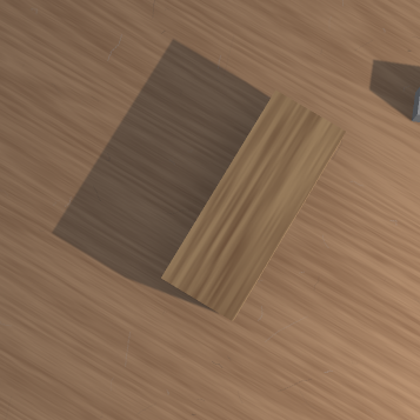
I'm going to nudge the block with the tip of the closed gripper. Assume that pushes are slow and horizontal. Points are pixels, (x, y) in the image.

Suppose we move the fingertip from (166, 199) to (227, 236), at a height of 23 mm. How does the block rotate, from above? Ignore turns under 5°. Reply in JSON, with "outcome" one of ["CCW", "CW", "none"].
{"outcome": "CCW"}
